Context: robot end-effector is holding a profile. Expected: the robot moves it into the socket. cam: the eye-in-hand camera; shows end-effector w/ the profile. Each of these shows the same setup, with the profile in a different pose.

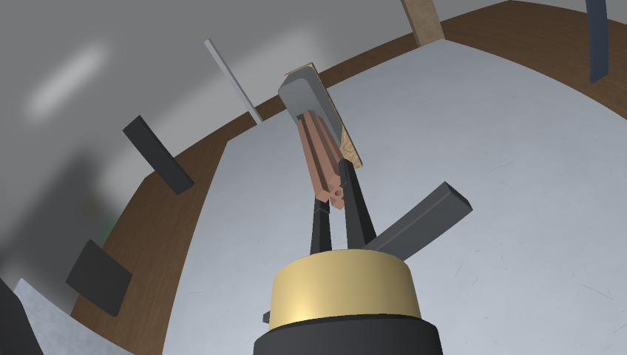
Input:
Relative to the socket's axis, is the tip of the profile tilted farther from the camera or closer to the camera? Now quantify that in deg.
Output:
14° farther

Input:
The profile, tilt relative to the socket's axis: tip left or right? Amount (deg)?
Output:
13° left

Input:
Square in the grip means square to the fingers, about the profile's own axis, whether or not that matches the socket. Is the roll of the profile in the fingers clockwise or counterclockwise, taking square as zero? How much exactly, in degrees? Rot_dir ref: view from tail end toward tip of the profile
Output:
1° clockwise

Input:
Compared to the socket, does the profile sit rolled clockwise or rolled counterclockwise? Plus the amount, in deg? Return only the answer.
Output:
28° counterclockwise

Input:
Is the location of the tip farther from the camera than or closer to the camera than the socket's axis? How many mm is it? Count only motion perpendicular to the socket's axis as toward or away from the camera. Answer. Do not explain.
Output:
2.0 mm closer

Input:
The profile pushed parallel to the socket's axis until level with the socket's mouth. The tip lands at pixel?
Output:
[310, 119]

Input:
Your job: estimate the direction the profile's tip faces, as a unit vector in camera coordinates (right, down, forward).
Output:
[-0.14, -0.52, 0.84]

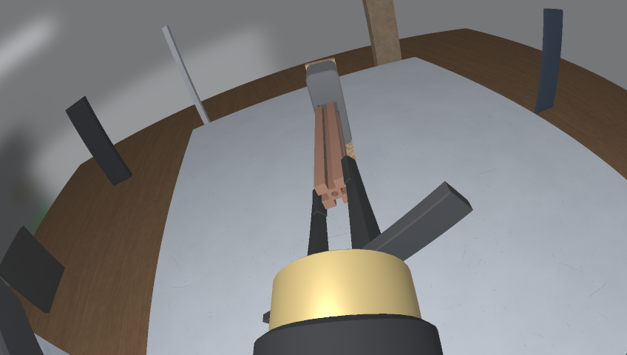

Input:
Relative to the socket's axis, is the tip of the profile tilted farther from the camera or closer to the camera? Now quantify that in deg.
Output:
3° farther

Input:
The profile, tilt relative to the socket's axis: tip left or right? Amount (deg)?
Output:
0°

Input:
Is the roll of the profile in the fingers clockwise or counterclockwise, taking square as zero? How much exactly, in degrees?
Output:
32° clockwise

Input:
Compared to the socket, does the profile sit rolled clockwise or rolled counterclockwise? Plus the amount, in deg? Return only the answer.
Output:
9° counterclockwise

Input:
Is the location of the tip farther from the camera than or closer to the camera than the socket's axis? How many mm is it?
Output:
6.7 mm closer

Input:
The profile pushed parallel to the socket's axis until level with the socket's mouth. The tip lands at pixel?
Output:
[327, 106]

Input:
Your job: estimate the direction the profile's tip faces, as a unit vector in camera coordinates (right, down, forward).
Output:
[0.01, -0.58, 0.81]

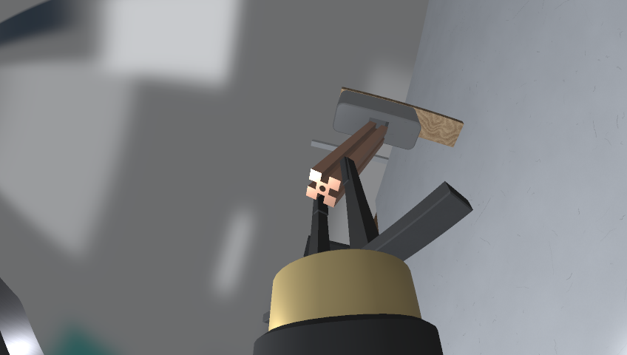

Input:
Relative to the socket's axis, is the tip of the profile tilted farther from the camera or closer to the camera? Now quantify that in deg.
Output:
12° farther

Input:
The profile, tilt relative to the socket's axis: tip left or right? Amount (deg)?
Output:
14° right

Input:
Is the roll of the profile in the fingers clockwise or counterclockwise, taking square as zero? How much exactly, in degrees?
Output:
25° counterclockwise

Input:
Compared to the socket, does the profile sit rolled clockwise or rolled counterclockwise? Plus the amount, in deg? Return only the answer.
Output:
1° counterclockwise

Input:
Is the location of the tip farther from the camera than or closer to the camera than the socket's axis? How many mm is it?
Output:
1.8 mm farther

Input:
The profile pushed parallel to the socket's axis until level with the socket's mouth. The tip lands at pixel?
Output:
[376, 130]

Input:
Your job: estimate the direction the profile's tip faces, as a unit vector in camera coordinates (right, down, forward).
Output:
[0.45, -0.40, 0.80]

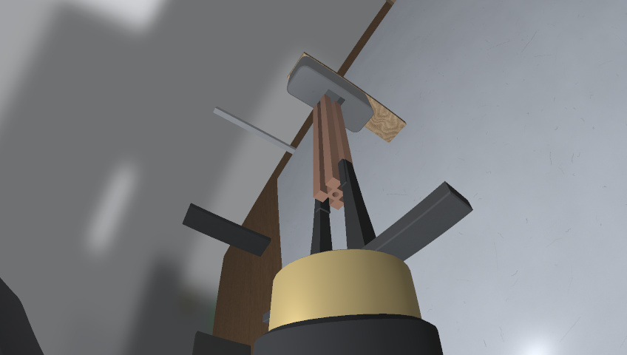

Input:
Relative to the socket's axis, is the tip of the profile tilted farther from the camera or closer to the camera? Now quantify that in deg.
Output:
0°

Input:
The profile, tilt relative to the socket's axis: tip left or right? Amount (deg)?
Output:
0°

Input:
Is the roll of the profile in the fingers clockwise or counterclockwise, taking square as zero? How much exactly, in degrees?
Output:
0°

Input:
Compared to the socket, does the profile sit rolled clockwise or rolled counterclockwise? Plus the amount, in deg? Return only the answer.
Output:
1° clockwise

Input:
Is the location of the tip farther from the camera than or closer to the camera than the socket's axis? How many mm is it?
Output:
3.9 mm farther

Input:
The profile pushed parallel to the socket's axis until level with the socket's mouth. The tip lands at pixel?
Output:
[326, 106]

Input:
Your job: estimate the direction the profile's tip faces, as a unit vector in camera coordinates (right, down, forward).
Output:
[0.00, -0.63, 0.78]

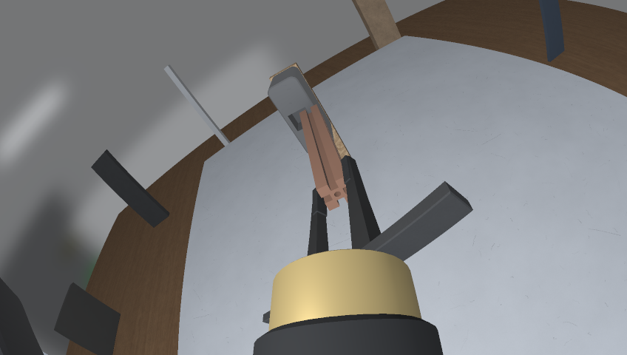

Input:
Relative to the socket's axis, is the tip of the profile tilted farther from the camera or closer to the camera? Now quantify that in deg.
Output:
4° farther

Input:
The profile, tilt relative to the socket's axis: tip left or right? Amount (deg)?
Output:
5° left

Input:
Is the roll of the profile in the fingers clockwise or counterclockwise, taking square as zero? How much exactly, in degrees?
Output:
30° clockwise

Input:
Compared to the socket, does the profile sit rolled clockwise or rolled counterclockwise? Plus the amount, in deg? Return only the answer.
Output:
3° clockwise

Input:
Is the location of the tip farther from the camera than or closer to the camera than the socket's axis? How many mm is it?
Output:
4.9 mm closer

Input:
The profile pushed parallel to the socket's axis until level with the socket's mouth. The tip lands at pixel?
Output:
[312, 115]

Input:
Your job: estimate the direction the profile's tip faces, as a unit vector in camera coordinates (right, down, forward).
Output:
[-0.12, -0.56, 0.82]

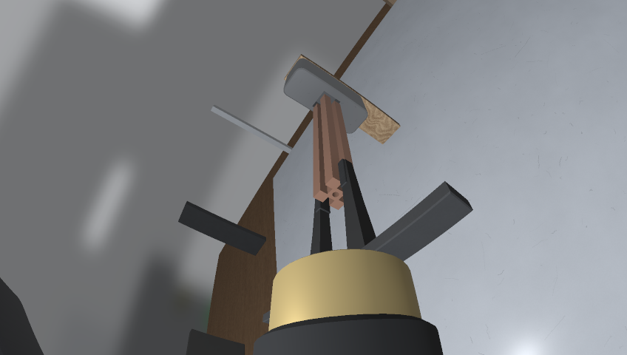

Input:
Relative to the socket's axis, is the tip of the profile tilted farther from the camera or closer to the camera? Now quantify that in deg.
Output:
0°

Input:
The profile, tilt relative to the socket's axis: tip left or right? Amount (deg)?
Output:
0°

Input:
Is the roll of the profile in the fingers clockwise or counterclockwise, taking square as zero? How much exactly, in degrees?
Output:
0°

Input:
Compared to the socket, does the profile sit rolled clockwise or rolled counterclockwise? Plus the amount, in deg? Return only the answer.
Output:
0°

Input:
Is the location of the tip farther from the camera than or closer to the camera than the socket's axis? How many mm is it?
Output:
0.0 mm

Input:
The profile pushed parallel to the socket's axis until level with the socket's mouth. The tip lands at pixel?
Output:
[326, 103]

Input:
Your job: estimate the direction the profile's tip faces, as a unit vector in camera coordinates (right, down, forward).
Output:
[0.00, -0.63, 0.78]
